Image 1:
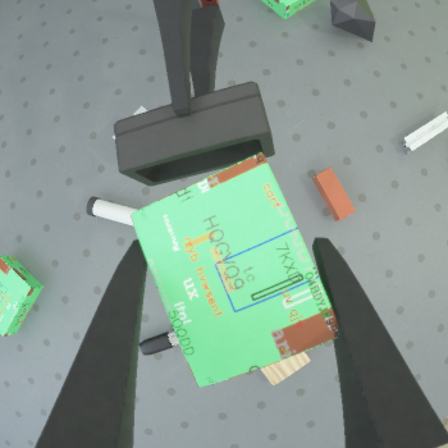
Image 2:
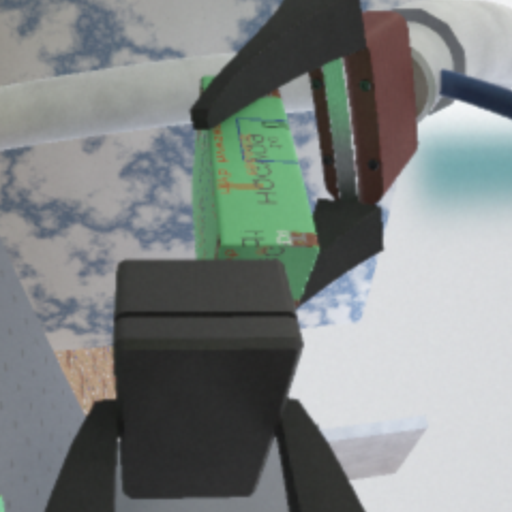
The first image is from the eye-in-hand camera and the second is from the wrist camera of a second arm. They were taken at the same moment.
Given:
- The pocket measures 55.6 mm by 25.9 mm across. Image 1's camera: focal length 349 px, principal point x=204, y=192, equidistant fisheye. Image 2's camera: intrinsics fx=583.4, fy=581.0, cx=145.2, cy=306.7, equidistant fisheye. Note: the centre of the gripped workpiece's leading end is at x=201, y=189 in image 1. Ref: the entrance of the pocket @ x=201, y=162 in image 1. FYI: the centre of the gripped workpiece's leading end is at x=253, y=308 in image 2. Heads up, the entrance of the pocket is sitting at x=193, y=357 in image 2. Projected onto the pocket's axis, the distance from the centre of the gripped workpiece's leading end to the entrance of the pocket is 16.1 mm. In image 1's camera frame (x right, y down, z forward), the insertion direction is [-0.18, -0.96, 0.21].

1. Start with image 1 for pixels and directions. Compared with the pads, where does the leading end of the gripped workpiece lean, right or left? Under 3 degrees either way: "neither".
Left
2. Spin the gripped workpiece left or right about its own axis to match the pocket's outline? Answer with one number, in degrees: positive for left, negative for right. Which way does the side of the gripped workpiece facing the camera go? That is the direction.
0
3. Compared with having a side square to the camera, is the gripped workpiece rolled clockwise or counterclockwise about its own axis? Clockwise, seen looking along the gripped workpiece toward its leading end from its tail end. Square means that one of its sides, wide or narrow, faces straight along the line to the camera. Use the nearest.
Counterclockwise
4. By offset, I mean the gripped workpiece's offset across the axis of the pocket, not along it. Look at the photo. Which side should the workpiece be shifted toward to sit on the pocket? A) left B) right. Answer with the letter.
B
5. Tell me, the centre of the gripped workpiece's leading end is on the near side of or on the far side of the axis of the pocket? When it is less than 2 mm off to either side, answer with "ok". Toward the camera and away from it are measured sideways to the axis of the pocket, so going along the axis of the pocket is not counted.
Near side
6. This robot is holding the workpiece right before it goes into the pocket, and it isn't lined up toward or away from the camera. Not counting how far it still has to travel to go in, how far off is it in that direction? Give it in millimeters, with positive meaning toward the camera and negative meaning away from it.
+17 mm
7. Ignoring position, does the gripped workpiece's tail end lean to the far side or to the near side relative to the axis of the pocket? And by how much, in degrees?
2 degrees to the near side
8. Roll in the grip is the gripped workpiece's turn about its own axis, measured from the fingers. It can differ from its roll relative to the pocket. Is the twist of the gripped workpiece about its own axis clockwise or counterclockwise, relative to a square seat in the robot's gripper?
Counterclockwise
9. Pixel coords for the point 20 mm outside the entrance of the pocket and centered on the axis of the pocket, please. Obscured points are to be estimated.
x=209, y=206
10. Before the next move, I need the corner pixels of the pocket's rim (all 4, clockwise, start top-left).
x=132, y=171, x=259, y=138, x=264, y=155, x=155, y=182
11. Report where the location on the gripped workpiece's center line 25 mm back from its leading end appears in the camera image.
x=226, y=249
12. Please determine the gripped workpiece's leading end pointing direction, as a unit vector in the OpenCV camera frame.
[-0.37, -0.89, 0.25]
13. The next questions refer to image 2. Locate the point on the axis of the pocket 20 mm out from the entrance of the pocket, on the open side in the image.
x=189, y=301
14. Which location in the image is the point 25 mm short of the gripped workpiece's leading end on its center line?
x=244, y=237
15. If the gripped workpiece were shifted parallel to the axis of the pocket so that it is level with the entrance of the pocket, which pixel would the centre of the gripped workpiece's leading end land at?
x=261, y=353
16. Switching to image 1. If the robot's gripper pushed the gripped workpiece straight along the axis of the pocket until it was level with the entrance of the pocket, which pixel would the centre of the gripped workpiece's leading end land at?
x=194, y=151
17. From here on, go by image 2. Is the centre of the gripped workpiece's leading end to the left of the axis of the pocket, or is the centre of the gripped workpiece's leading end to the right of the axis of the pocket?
Right
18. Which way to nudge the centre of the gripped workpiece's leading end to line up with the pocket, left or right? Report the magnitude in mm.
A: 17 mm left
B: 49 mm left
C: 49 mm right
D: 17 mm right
A
